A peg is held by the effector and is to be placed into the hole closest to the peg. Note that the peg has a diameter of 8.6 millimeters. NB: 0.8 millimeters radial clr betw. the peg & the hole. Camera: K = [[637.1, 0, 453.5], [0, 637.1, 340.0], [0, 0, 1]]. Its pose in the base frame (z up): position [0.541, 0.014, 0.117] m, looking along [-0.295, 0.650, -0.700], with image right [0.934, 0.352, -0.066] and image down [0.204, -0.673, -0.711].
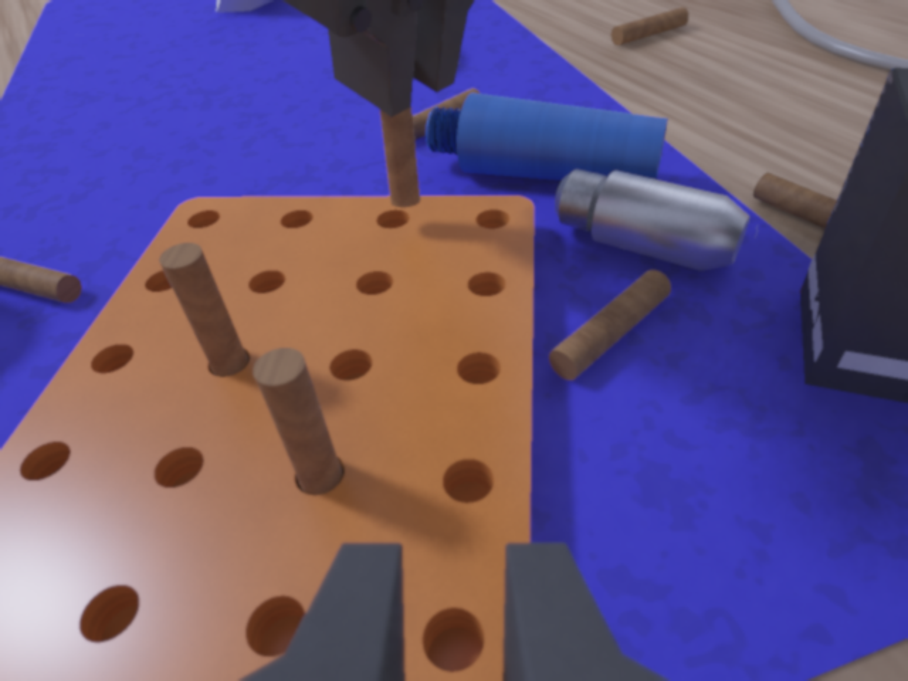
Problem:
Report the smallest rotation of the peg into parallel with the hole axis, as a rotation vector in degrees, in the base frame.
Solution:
[9, 3, 0]
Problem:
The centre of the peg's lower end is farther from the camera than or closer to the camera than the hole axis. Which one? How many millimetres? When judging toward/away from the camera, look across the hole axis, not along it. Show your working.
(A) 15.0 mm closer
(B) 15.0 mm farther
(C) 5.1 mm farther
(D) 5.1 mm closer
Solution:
Tip at [405, 201], hole at [392, 219]
Gap along the axis ≈ 8.5 mm
Pushed straight in, it lands at [409, 226]
Its miss has a component of 9.6 px closer to the camera
Scale that way ≈ 1.89 px/mm
Offset = 9.6 / 1.89 = 5.1 mm
=> D
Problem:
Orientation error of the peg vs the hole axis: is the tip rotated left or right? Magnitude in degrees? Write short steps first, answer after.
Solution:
Tip at [405, 201]
20 mm back along its center line: [398, 131]
If it were straight, that would be at [396, 136]
The difference has a component of 2.2 px right
At about 3.76 px/mm, that's 2.2 / 3.76 = 0.6 mm
Its back end leans asin(0.6 / 20) = 2° that way, so its tip points left
=> 2° left
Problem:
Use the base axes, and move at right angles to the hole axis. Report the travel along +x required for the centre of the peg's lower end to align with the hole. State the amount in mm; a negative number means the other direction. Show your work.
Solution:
Move right ≈ -4.4 mm, along [0.88, 0.48, 0.00]
Move farther from the camera ≈ 5.1 mm, along [-0.48, 0.88, 0.00]
x: -4.4 × 0.88 + 5.1 × -0.48 = -6.3 mm
=> -6.3
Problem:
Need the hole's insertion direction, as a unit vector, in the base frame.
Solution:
[0.00, 0.00, -1.00]
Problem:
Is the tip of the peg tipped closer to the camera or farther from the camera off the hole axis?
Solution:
closer
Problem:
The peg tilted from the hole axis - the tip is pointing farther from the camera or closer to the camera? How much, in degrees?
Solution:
9° closer
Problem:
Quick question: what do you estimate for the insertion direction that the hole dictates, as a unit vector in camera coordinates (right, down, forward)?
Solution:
[0.07, 0.71, 0.70]
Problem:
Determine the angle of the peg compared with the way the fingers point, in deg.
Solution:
21
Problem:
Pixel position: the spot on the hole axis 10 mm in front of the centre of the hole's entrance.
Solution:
[388, 189]
